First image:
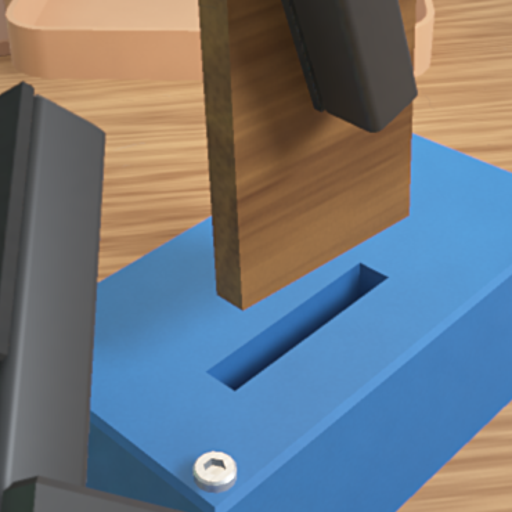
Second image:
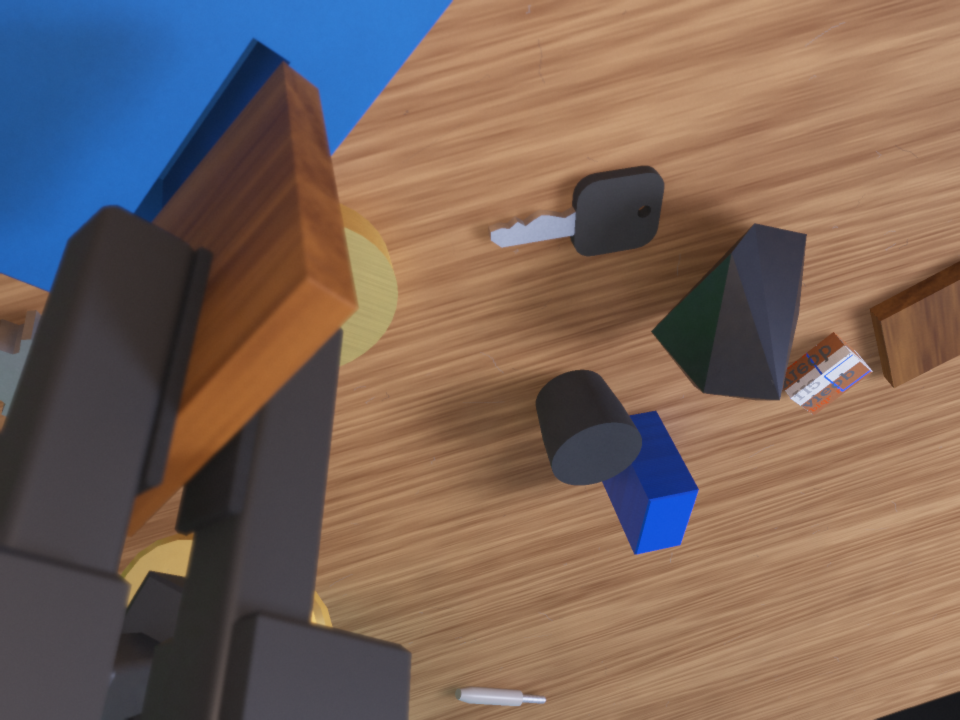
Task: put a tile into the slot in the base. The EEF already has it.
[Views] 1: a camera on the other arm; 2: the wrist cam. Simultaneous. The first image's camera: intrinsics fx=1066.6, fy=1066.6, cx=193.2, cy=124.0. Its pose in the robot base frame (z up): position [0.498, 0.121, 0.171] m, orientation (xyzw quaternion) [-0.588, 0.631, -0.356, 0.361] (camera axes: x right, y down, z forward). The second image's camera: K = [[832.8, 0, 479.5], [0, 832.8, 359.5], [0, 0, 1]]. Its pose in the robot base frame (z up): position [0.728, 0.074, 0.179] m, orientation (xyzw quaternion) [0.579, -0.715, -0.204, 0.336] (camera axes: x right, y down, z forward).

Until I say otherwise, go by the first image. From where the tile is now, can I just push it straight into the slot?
No. Tilt the tile's back end 3 degrees towards the camera, pivoting on its leading end. Turn it 4 degrees counterclockwise, as seen from its back end. Move the tile 3 mm left and 3 mm towards the camera. Then slide it straight in.
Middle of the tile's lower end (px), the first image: (317, 254)
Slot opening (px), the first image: (302, 322)
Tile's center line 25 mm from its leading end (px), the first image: (316, 132)
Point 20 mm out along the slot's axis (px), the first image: (303, 234)
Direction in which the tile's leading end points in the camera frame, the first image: [0.06, 0.90, 0.43]
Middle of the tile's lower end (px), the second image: (218, 174)
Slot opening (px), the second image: (203, 148)
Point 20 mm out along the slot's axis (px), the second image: (205, 211)
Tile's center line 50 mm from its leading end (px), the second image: (212, 374)
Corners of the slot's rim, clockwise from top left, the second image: (253, 37), (290, 62), (160, 244), (123, 227)
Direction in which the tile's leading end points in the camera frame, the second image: [-0.22, -0.64, 0.73]
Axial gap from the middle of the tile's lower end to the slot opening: 14 mm
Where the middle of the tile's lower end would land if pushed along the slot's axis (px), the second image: (216, 133)
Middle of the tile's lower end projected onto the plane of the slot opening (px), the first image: (316, 313)
